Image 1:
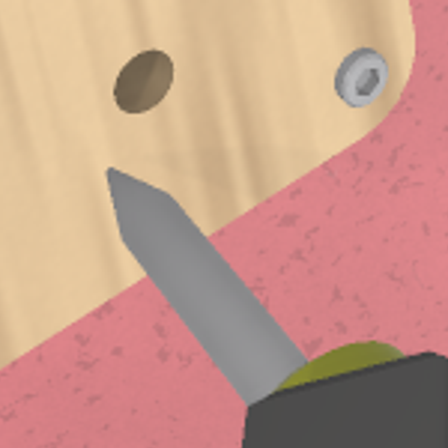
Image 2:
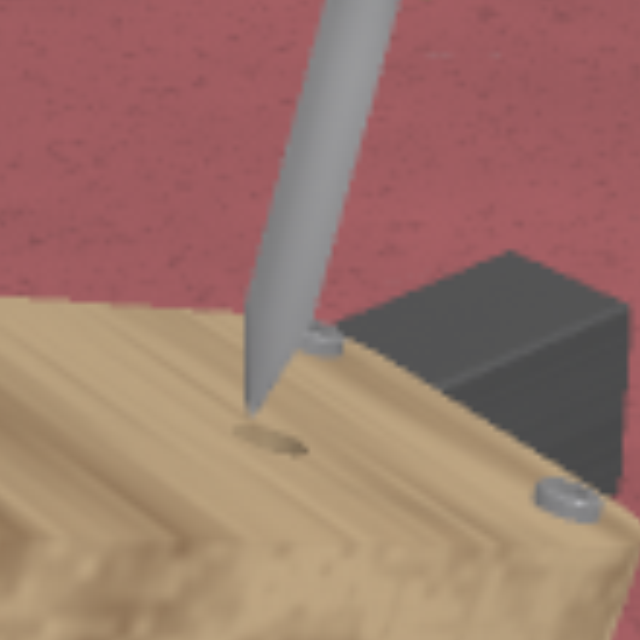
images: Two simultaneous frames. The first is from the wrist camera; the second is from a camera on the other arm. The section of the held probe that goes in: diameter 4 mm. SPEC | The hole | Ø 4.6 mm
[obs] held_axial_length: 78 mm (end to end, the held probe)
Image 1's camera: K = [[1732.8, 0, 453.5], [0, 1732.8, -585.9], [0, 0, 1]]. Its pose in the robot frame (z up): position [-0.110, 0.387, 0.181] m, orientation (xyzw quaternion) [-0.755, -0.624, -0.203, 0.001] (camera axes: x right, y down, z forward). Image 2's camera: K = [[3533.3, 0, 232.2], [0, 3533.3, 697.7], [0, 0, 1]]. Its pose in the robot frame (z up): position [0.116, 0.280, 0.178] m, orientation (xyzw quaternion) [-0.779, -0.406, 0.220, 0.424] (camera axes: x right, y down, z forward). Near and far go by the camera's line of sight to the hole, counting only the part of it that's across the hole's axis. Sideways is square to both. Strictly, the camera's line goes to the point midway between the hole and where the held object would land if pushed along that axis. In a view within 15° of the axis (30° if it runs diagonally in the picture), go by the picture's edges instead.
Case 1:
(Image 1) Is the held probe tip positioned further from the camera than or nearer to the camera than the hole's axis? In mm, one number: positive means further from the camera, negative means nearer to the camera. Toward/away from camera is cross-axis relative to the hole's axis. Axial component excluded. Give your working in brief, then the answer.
Image 1: tip at [109, 171], hole at [144, 81]
Image 2: tip at [250, 414], hole at [270, 440]
Let g be the gap along the axis, d the offset away from image 1's camera, and s the offset to the right in image 1
s ≈ -5.4 mm
In image 1 it looks 2.3 mm out along the axis: 0.65 g + 0.76 d + 0.02 s = 2.3
In image 2 it looks 1.1 mm out along the axis: 0.96 g - 0.12 d + 0.26 s = 1.1
Solving: g = 2.7 mm, d = 0.8 mm
So: 0.8
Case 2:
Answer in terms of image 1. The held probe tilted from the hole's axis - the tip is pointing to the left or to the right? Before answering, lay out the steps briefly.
Tip at [109, 171]
20 mm back along its center line: [254, 354]
If it were straight, that would be at [265, 346]
The difference has a component of 13.0 px to the left
At about 19.15 px/mm, that's 13.0 / 19.15 = 0.7 mm
Its tail end leans asin(0.7 / 20) = 2° that way, so its tip points to the right
So: right
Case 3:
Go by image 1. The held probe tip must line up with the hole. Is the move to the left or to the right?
right
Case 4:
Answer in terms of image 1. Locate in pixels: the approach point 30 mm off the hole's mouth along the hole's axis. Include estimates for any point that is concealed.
[395, 332]
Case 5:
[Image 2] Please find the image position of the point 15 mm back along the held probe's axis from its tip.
[317, 167]
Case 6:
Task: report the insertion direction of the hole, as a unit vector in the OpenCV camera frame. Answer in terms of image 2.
[-0.27, 0.90, 0.35]
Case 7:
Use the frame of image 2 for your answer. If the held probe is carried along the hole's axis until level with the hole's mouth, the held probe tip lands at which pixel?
[238, 457]
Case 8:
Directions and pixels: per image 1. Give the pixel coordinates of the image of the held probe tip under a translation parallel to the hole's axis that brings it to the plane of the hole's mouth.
[92, 151]
